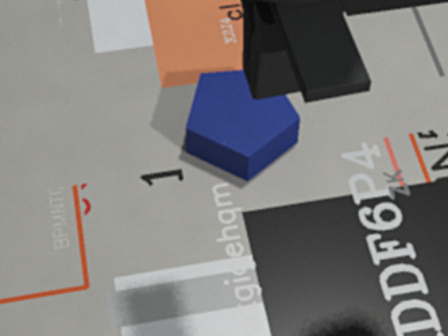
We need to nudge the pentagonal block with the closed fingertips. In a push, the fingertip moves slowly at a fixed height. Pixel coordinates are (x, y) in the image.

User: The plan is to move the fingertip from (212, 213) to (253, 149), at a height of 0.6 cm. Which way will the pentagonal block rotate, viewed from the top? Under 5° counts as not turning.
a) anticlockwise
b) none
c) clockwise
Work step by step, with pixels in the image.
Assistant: In the image, it goes mostly up.
The center of mass is at (240, 120). Projected to the push's height, it's at (240, 126).
The push's line passes right of the center of mass.
Pushing up, right of the center of mass, turns it counterclockwise.
Answer: a
